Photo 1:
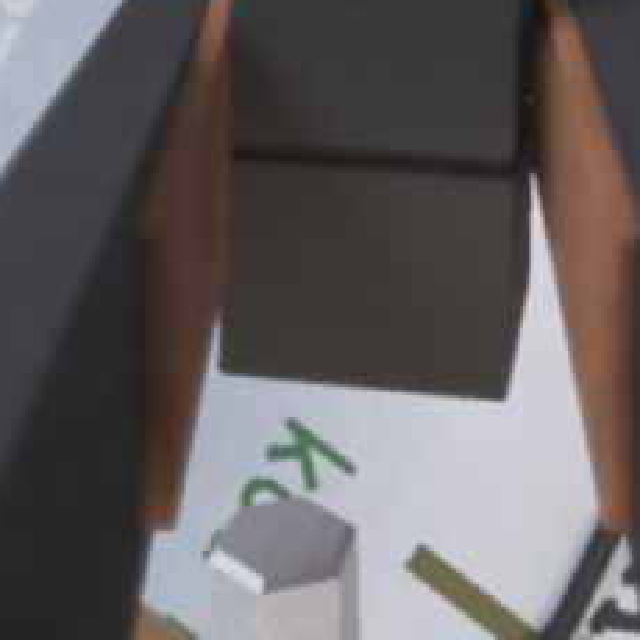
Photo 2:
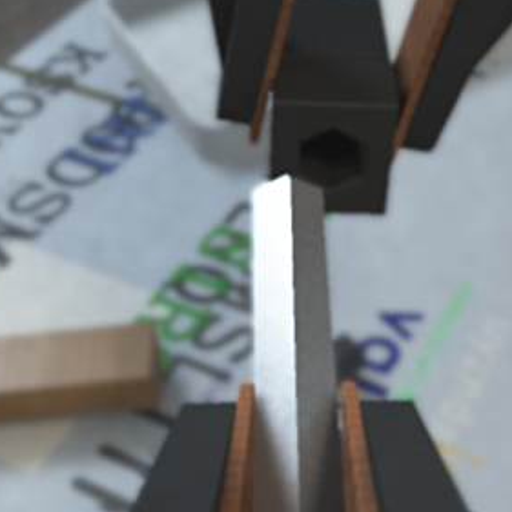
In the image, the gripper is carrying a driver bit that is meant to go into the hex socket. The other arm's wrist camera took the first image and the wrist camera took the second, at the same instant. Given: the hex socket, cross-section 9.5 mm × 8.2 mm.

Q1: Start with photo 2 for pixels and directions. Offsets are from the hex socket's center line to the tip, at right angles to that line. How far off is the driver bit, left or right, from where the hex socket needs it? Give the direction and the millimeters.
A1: 5.3 mm left
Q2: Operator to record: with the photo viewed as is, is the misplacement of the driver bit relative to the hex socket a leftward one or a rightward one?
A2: Leftward
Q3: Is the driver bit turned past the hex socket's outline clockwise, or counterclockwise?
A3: counterclockwise
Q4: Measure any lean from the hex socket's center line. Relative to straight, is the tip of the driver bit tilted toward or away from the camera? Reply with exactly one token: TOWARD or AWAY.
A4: TOWARD
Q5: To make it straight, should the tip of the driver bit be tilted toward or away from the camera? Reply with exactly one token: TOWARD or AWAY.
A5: AWAY
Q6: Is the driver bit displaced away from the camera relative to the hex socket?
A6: No
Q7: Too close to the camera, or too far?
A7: Too close.
